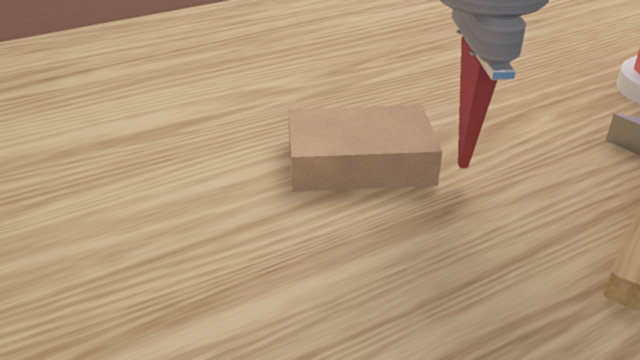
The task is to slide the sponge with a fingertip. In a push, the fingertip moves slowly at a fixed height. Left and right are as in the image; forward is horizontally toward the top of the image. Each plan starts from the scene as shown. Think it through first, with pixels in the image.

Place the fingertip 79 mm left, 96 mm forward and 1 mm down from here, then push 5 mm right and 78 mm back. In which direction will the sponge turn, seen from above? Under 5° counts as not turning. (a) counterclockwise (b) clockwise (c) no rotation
Center of mass: [360, 146]
Path: [351, 106] to [361, 154]
The line of the push goes through the center of mass.
That leaves almost no lever to turn it.
Answer: c

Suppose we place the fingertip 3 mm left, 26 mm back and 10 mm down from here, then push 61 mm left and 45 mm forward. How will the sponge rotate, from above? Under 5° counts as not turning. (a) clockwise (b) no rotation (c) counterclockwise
Center of mass: [360, 146]
Path: [463, 198] to [374, 163]
Looking along the push, its line passes 1 mm left of the center of mass.
The fingertip meets that side 49° from head-on, so it slides along it, and the force ends up right of the center of mass.
That turns it counterclockwise.
Answer: c
